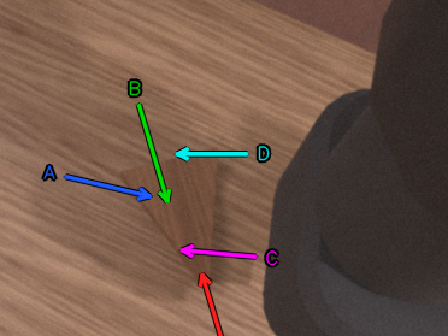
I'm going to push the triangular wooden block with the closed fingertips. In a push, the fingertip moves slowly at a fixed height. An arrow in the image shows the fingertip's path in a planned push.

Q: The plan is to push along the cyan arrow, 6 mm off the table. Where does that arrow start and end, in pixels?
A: From (246, 154) to (177, 154)

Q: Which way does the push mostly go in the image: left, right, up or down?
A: left

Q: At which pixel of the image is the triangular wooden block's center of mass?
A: (181, 204)

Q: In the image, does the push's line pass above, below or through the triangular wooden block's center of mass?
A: Above it

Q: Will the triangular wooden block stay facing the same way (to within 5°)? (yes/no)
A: no
